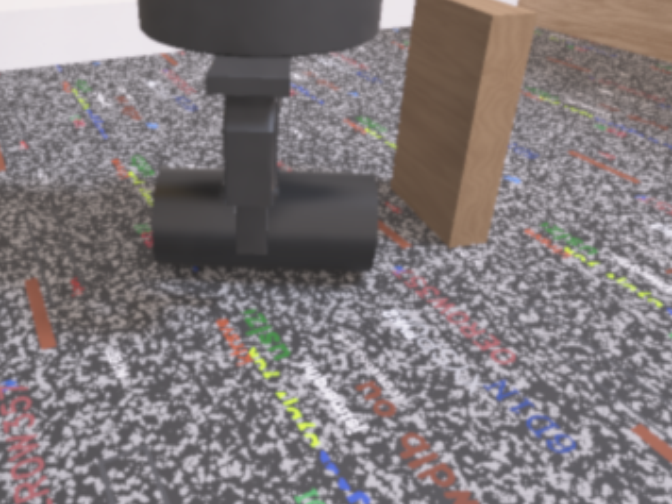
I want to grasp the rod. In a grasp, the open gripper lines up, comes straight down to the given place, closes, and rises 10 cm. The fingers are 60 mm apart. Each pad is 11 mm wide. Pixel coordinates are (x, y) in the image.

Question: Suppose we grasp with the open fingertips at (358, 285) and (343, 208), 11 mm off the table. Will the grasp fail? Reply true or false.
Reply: false
